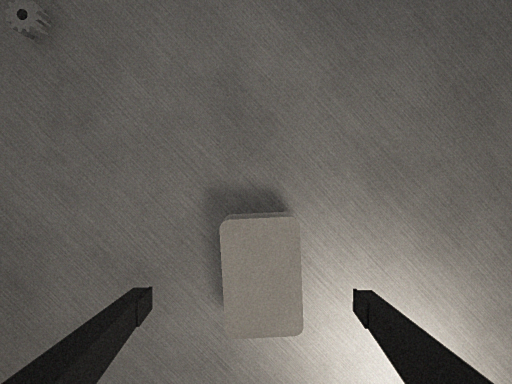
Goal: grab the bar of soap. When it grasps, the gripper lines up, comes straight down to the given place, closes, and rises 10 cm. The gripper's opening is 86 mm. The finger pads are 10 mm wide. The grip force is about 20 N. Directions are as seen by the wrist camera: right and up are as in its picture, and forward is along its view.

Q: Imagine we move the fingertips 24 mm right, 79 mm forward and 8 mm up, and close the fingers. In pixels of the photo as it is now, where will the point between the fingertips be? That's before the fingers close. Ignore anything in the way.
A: (289, 246)

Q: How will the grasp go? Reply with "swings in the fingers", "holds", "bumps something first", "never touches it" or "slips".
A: bumps something first

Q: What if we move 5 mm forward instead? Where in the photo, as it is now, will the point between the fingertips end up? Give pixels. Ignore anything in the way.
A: (252, 294)

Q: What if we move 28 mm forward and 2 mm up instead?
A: (253, 276)

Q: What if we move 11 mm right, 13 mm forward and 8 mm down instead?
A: (275, 306)
